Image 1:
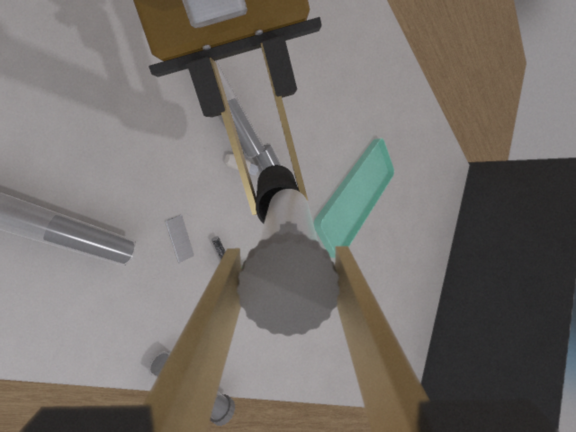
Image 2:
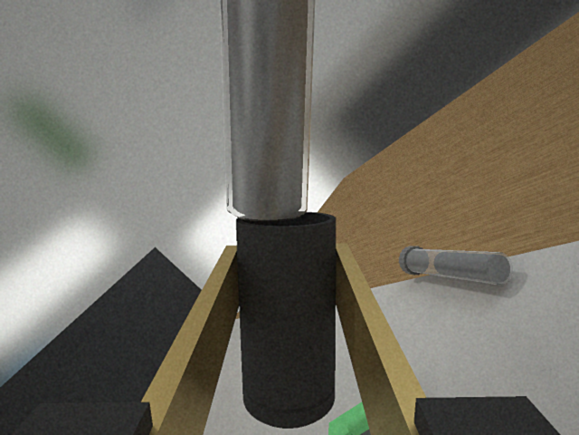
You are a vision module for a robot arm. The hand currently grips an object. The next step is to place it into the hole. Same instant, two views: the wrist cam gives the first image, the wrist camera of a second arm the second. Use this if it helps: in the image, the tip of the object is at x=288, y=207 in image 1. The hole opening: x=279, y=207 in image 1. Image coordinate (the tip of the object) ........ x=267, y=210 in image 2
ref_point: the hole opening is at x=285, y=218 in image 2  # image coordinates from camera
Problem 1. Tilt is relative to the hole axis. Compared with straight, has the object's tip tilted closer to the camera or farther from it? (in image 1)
Farther from the camera.

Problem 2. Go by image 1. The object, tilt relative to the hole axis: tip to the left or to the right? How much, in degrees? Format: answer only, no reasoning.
3 deg right

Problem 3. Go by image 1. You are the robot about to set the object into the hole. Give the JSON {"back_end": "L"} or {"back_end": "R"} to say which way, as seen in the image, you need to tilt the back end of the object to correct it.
{"back_end": "R"}
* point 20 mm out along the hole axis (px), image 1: x=280, y=217
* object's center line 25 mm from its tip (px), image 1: x=288, y=216
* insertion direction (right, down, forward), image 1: [-0.07, -0.35, 0.94]
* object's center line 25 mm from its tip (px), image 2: x=267, y=133
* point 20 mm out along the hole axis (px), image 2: x=284, y=156
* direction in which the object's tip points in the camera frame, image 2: [-0.02, 0.96, 0.29]
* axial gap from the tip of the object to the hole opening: 2.3 mm
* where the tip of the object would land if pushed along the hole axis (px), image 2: x=267, y=217
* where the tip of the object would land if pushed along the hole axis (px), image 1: x=288, y=206

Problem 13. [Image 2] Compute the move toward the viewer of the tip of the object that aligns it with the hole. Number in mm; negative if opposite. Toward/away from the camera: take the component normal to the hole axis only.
1.5

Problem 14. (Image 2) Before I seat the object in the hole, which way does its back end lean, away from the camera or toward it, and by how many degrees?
Toward the camera, by 8 degrees.
